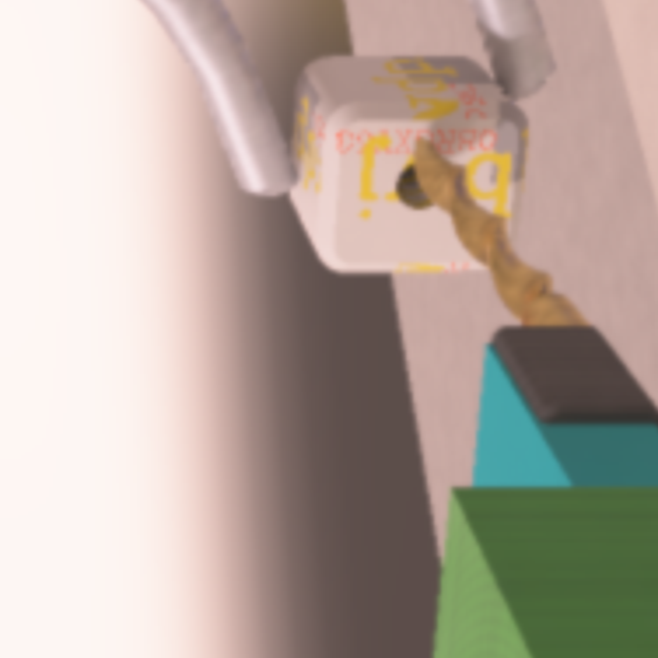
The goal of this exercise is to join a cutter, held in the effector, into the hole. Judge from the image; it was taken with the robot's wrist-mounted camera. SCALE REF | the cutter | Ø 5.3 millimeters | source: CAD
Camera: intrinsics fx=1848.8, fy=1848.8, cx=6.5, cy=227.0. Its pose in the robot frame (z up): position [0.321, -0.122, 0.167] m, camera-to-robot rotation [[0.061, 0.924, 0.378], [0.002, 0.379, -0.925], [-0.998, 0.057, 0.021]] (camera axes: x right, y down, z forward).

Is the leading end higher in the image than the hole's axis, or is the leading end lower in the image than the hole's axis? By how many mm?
4.2 mm higher

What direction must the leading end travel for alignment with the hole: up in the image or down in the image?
down

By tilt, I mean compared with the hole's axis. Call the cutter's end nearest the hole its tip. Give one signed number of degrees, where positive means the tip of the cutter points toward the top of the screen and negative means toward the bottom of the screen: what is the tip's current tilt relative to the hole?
2.8

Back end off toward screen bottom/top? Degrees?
Toward screen bottom, 2.8°

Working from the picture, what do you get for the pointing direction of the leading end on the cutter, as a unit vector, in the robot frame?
[-0.05, -1.00, 0.08]

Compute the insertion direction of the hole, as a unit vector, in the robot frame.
[0.00, -1.00, 0.03]

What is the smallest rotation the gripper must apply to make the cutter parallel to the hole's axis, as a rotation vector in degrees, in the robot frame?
[3, 0, 3]

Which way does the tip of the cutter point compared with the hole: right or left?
Left
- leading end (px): (428, 155)
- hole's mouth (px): (422, 185)
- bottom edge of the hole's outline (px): (419, 209)
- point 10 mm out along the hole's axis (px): (444, 217)
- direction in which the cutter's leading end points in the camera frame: [-0.08, -0.42, 0.90]
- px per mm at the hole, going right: 8.7
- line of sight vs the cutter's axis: 28.5 degrees
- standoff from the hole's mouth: 1.7 mm
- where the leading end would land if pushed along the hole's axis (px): (424, 150)
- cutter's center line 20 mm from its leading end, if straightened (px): (475, 222)
